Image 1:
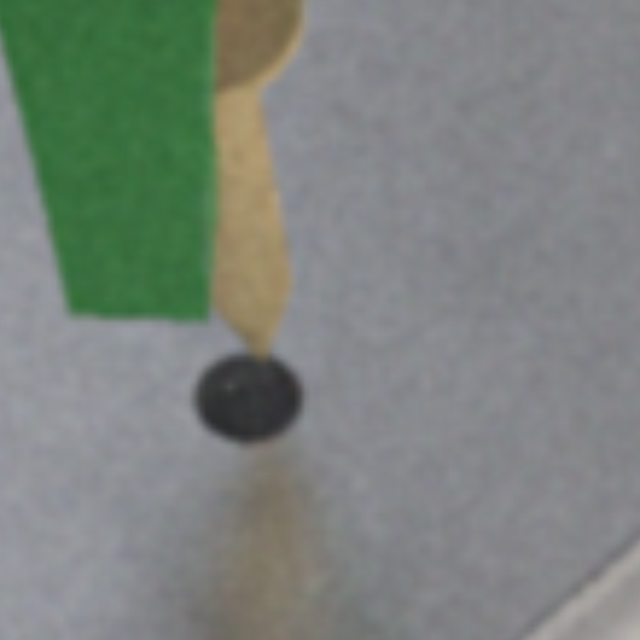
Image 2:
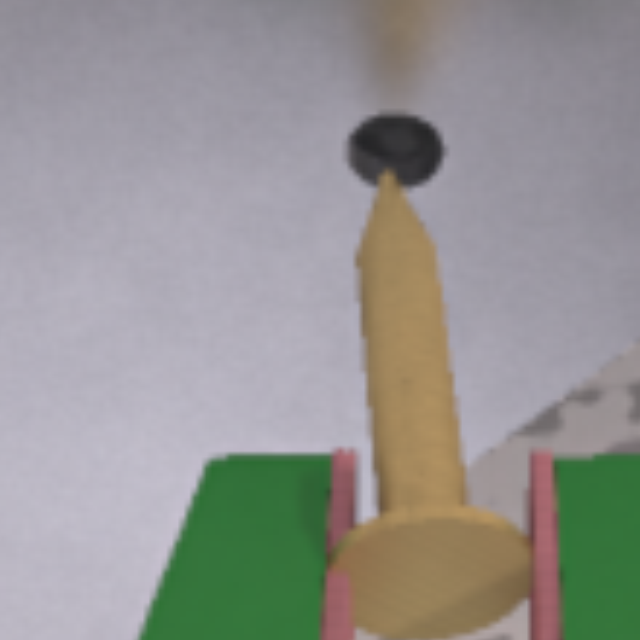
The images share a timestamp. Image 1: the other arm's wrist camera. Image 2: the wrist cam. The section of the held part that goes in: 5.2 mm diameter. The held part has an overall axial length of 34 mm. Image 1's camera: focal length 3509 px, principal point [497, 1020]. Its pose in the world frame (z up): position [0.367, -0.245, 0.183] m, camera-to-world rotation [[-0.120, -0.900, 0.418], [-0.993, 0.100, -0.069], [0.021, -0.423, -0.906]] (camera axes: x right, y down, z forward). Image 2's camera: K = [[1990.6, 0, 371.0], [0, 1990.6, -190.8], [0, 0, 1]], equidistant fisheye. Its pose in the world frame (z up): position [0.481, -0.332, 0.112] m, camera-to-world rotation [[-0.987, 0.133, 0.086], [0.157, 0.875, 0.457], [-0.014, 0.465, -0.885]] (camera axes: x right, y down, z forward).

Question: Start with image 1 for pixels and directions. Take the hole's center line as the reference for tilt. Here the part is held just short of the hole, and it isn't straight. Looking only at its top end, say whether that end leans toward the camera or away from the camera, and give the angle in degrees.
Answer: Toward the camera, 4.0°
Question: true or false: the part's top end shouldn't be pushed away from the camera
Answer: false
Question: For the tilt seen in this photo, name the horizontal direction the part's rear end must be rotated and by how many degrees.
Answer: Right, 4.0°
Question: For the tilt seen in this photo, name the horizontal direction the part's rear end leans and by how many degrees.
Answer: Left, 4.0°
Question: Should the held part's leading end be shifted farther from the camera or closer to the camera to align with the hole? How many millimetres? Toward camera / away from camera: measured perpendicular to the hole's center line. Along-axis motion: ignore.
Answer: closer, 0.3 mm
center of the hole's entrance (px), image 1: [248, 397]
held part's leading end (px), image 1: [262, 354]
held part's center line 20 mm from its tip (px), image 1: [224, 162]
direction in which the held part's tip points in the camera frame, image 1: [0.04, 0.35, 0.93]
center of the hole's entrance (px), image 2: [394, 152]
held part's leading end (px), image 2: [387, 175]
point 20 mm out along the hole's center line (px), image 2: [393, 350]
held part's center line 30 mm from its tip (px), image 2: [424, 525]
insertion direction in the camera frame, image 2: [0.01, -0.46, 0.89]
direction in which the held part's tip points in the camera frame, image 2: [-0.06, -0.52, 0.85]
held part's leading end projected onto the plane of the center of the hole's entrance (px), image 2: [388, 140]
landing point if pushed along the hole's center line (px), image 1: [265, 392]
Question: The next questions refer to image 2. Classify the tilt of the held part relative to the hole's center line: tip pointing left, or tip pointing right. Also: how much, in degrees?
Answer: left, 4.5°
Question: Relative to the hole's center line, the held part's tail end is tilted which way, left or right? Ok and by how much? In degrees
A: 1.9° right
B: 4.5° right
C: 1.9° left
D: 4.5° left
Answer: B
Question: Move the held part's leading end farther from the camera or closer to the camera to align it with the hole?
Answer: farther
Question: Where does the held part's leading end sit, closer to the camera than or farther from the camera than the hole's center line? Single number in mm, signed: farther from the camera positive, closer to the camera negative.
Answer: -1.0
